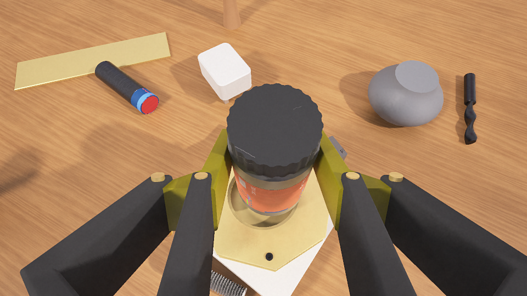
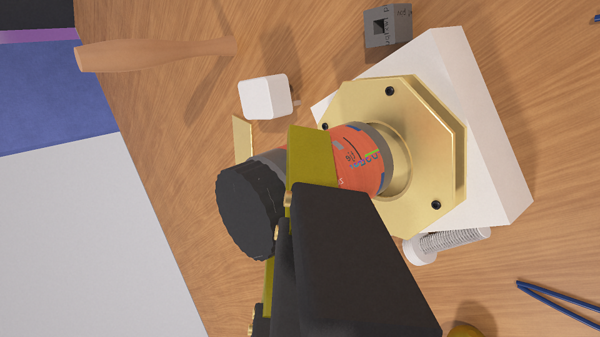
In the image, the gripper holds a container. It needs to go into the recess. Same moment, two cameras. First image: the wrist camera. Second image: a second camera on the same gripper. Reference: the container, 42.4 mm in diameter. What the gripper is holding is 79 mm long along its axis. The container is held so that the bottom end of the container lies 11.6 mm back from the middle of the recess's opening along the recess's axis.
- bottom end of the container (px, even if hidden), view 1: (270, 184)
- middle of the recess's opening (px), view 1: (263, 193)
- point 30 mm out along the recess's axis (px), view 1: (262, 176)
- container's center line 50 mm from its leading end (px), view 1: (272, 151)
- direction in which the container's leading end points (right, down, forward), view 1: [0.00, 0.44, 0.90]
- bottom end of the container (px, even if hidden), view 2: (361, 158)
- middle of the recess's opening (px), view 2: (375, 161)
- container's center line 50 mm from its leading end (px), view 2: (294, 190)
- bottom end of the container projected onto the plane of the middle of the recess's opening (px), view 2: (375, 152)
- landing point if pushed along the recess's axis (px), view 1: (270, 190)

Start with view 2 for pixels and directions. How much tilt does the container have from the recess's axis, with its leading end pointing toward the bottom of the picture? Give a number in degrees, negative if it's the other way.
-2

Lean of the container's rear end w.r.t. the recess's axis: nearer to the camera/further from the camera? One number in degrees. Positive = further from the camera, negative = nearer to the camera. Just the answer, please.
-1

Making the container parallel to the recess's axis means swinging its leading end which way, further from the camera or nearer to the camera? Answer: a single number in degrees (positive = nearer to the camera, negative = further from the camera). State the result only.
1

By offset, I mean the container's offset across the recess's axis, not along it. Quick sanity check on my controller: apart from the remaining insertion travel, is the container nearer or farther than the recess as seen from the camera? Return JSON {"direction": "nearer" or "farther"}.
{"direction": "nearer"}

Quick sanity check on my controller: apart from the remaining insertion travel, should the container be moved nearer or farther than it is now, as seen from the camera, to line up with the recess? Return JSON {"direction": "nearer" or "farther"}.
{"direction": "farther"}

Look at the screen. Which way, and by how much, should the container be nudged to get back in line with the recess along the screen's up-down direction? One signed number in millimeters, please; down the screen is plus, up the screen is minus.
+5 mm

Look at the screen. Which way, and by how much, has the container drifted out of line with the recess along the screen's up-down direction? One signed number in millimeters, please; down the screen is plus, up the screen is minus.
-5 mm

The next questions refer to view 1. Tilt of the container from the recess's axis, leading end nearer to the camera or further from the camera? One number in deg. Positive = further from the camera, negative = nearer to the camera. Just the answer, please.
2
